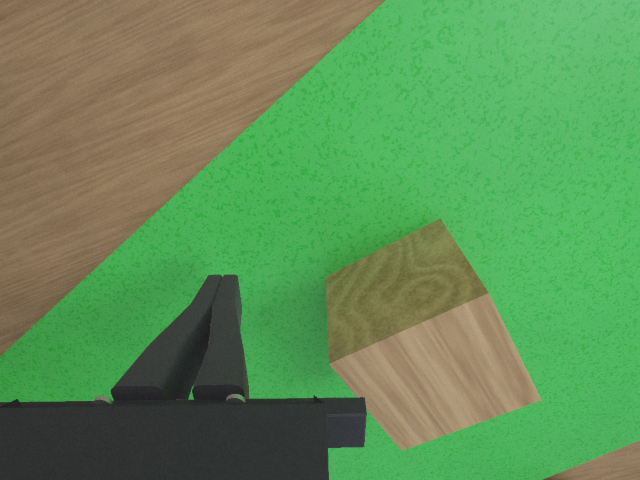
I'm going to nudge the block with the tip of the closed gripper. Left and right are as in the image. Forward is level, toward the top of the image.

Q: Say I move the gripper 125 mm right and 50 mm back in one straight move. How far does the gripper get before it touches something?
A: About 34 mm

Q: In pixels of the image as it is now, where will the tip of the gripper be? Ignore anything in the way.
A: (499, 377)

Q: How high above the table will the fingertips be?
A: 29 mm
